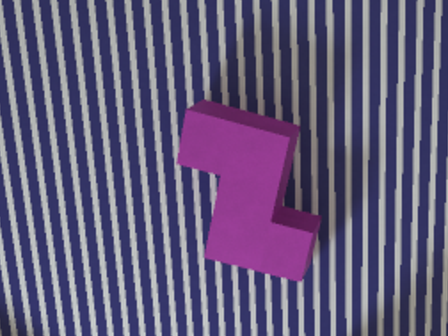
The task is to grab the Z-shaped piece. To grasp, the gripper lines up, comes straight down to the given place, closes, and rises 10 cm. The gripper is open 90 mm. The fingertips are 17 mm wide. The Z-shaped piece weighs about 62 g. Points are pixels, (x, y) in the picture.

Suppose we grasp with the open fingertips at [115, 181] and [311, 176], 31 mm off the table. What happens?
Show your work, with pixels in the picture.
Way in: clear.
Between the pads: nothing. They close 9 mm short of it.
Answer: The fingers miss it, and close on air.
